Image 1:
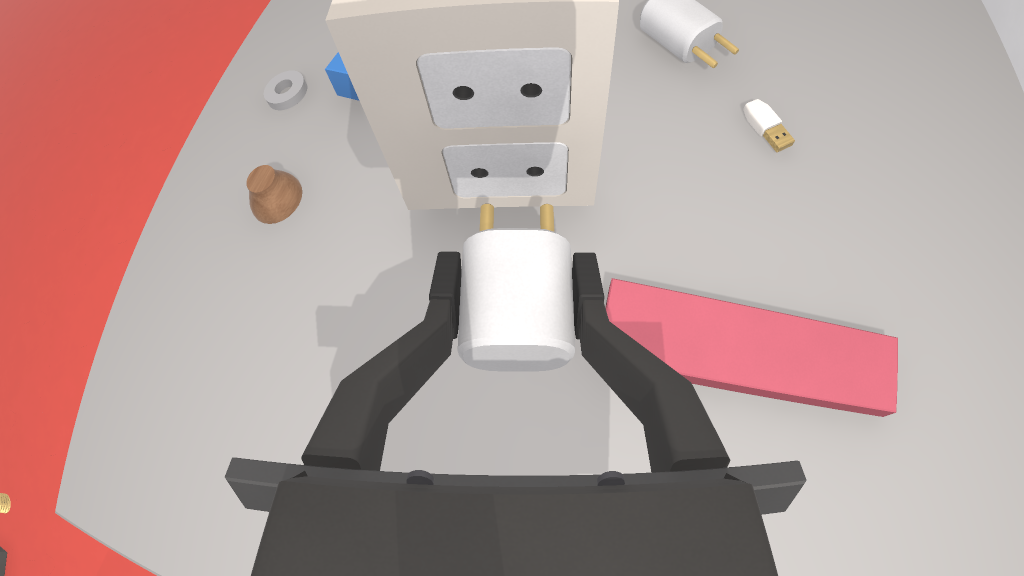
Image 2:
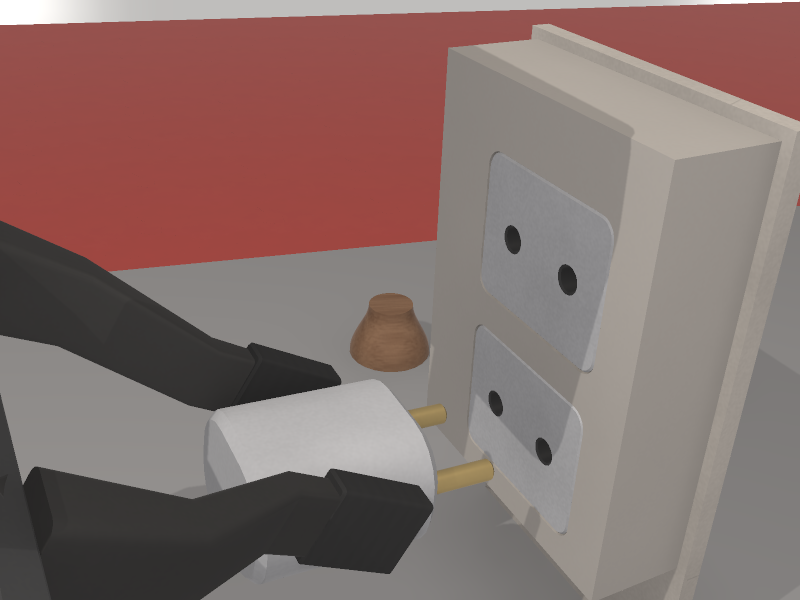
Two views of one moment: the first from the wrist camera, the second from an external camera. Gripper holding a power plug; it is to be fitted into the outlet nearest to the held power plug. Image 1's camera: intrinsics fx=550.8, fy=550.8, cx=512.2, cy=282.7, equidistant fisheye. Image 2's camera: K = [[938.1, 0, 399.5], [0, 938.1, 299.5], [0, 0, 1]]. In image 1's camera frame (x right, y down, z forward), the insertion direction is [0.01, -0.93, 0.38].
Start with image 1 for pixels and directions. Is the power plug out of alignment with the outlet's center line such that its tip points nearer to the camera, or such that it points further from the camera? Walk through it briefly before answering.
If it were straight, the power plug would be seen about 60° from end-on
It's seen about 56° from end-on
Its back end leans 60 - 56 = 4° nearer to the camera, so its tip points further from the camera
=> further
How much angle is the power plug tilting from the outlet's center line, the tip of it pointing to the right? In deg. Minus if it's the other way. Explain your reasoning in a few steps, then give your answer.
Tip at (517, 206)
50 mm back along its center line: (516, 355)
If it were straight, that would be at (515, 359)
The difference has a component of 0.4 px to the right
At about 3.54 px/mm, that's 0.4 / 3.54 = 0.1 mm
Its back end leans asin(0.1 / 50) = 0° that way
=> 0
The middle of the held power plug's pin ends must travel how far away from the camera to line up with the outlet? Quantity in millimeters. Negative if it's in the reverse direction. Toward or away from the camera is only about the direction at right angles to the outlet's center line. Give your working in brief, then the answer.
Image 1: tip at (517, 206), outlet at (507, 172)
Image 2: tip at (465, 439), outlet at (518, 426)
Let g be the gap along the axis, d the offset away from image 1's camera, and s the offset to the right in image 1
s ≈ 3.4 mm
In image 1 it looks 10.9 mm out along the axis: 0.83 g + 0.55 d - 0.01 s = 10.9
In image 2 it looks -0.5 mm across the axis (down is positive): 0.68 d + 0.73 s = -0.5
Solving: g = 16.1 mm, d = -4.4 mm
=> 4.4
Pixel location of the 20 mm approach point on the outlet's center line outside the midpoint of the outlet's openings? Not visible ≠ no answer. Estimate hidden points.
(506, 223)
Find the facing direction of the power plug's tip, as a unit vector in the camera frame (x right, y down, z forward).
[0.01, -0.90, 0.44]
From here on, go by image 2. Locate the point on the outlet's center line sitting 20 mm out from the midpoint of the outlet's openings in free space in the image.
(439, 450)
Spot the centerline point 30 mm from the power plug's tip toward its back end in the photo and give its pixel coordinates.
(333, 471)
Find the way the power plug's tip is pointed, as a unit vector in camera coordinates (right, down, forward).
[0.88, -0.14, 0.45]
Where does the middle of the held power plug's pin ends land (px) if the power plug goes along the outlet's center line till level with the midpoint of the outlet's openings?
(529, 420)
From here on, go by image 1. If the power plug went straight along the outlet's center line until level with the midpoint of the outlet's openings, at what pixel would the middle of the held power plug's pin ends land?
(517, 165)
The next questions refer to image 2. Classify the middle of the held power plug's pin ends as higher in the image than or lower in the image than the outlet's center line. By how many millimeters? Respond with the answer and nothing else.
higher, 0.6 mm
